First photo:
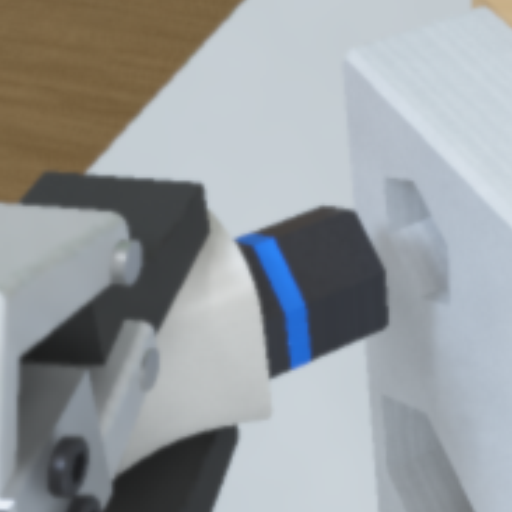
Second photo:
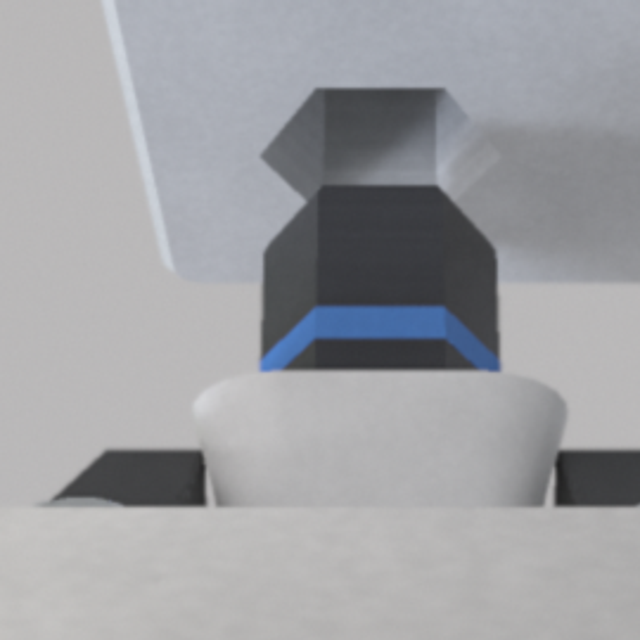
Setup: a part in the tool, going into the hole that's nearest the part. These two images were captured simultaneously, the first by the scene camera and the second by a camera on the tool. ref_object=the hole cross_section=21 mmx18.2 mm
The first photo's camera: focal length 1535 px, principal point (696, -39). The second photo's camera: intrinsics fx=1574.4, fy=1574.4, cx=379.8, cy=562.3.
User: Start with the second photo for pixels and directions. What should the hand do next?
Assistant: It's lined up and straight, so push it straight in.
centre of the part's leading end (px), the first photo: (359, 263)
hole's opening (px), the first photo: (416, 240)
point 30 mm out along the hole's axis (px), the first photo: (208, 325)
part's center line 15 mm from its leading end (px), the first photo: (254, 306)
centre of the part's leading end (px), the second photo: (380, 242)
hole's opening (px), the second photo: (380, 156)
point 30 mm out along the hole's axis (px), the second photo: (380, 470)
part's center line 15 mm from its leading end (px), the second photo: (380, 400)
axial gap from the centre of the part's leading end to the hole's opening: 8.7 mm
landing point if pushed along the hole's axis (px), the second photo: (380, 156)
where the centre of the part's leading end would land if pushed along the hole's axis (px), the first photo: (416, 240)
